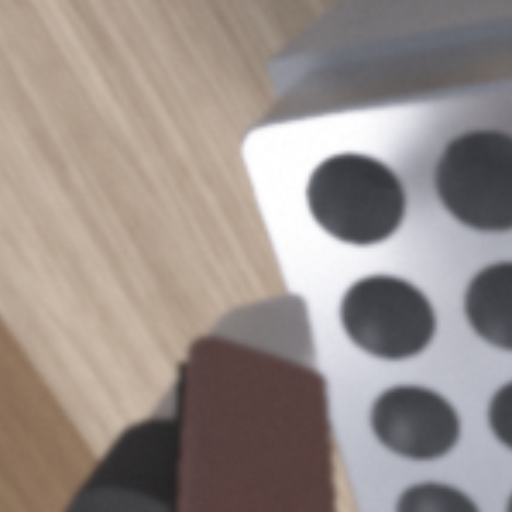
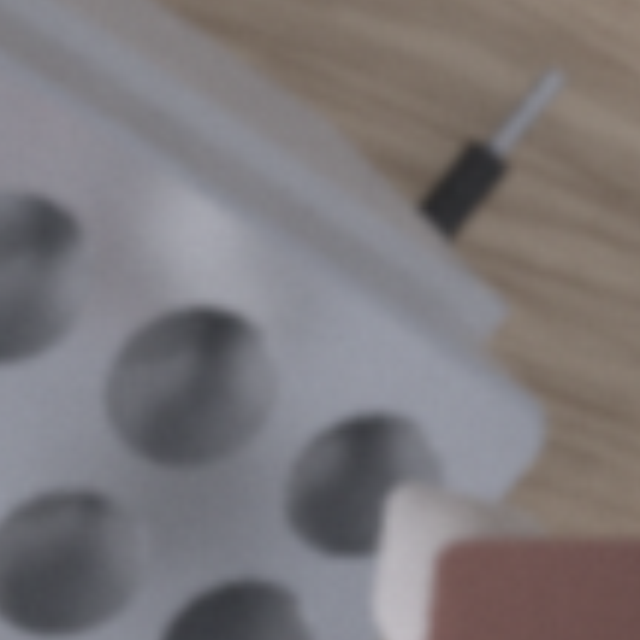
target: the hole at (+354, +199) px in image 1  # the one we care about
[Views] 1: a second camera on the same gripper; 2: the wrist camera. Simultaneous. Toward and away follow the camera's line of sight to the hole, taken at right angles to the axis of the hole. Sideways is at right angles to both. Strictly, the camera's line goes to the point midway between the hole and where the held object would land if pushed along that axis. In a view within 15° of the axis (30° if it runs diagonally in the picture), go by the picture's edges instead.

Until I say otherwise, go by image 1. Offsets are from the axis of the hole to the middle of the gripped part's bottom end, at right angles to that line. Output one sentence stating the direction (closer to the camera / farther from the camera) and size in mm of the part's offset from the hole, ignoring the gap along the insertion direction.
The part is 10.0 mm farther from the camera.
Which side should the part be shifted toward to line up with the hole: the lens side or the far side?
the lens side
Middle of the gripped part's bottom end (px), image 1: (295, 303)
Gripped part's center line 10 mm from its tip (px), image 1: (274, 336)
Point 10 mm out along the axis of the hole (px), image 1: (337, 225)
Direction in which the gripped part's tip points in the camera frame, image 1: [0.35, -0.58, 0.74]
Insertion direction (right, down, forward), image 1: [0.35, -0.58, 0.74]
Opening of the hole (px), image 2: (364, 487)
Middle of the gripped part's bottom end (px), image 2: (409, 501)
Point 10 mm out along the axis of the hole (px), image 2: (394, 534)
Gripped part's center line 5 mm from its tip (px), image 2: (427, 528)
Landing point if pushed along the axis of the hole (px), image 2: (346, 407)
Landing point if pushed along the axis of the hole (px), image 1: (331, 245)
